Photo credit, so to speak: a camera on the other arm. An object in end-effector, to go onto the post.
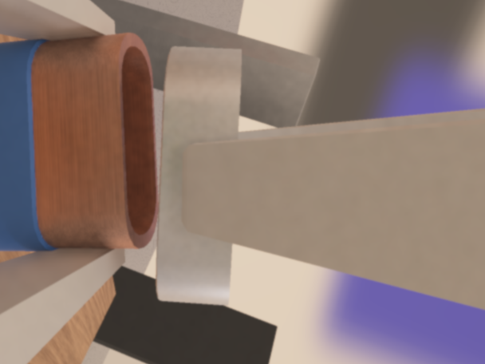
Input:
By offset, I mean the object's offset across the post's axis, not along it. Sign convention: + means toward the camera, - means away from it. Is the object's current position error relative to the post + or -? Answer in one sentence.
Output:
The error is +.
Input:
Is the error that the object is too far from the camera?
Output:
No
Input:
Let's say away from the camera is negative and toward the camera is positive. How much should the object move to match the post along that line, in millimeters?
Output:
-3.4 mm
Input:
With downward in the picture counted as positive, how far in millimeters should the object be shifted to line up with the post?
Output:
-8.0 mm
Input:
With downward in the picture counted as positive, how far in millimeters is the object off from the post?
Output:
+8.0 mm
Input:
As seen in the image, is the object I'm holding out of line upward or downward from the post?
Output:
downward
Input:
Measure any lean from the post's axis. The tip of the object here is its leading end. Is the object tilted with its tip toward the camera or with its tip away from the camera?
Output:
It's tilted 10° with its tip toward the camera.
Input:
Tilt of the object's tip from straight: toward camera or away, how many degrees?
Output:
Toward, 10°
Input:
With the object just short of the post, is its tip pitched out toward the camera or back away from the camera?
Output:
Out toward the camera
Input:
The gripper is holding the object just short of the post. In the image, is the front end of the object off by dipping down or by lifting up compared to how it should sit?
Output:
up
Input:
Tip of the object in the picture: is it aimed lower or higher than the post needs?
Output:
higher
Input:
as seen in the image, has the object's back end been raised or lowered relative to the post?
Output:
it's been lowered.
